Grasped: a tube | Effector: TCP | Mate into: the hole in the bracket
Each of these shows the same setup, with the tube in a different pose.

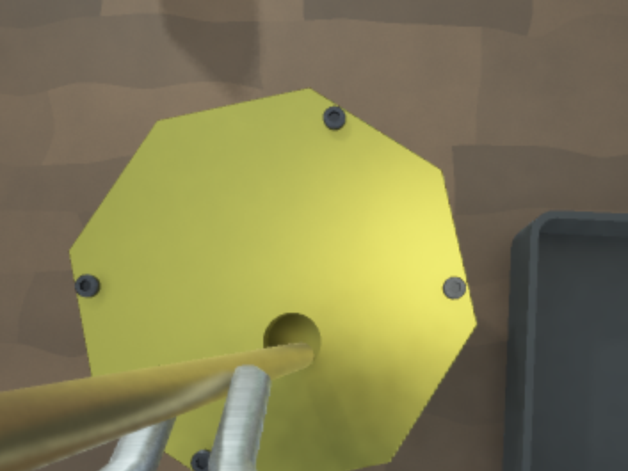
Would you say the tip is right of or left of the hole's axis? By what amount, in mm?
Right, 3 mm
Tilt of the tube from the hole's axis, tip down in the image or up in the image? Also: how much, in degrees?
Up, 2 degrees
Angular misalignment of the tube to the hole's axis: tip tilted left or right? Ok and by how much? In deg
Right, 5 degrees
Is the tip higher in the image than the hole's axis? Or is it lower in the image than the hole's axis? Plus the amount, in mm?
Lower, 4 mm

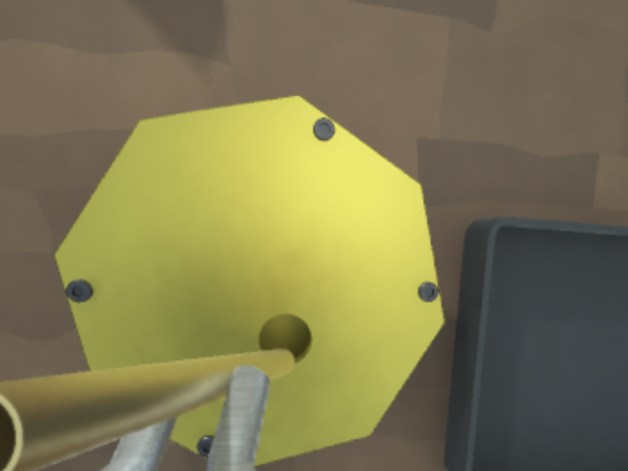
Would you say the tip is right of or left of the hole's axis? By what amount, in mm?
Left, 1 mm
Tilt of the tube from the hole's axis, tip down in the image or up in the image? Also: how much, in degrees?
Down, 12 degrees
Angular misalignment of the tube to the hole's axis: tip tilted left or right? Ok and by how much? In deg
Right, 11 degrees
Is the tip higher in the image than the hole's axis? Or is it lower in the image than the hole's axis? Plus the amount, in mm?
Lower, 1 mm

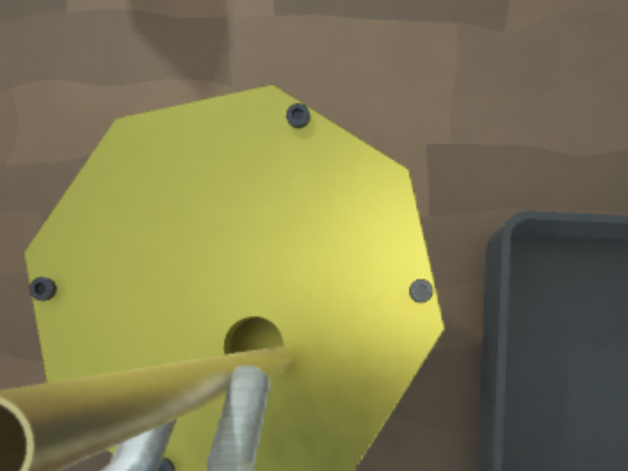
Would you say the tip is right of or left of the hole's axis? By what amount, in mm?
Right, 7 mm
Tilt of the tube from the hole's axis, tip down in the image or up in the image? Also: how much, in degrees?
Up, 1 degree
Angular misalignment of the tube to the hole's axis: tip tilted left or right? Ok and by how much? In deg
Left, 1 degree
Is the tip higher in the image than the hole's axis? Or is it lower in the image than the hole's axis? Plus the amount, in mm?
Lower, 4 mm
